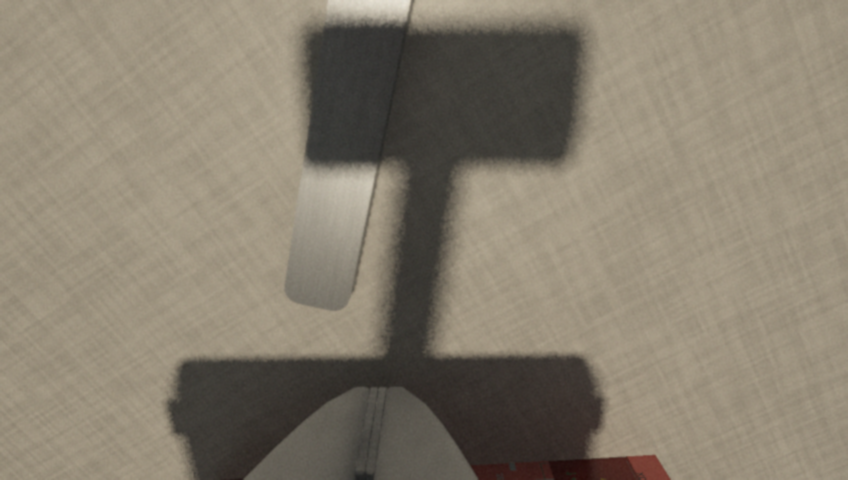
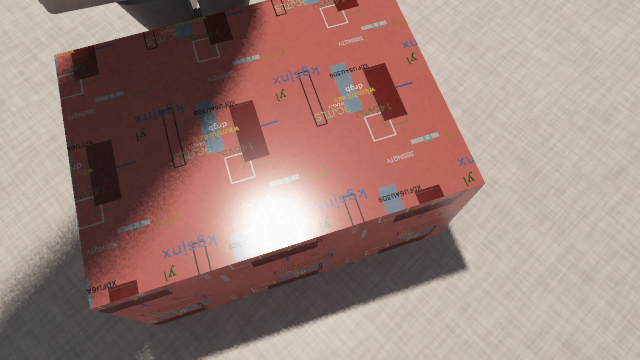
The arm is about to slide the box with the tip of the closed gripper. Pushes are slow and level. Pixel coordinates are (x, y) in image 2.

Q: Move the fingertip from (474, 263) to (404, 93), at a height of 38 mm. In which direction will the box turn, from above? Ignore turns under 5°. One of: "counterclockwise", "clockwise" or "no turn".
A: counterclockwise
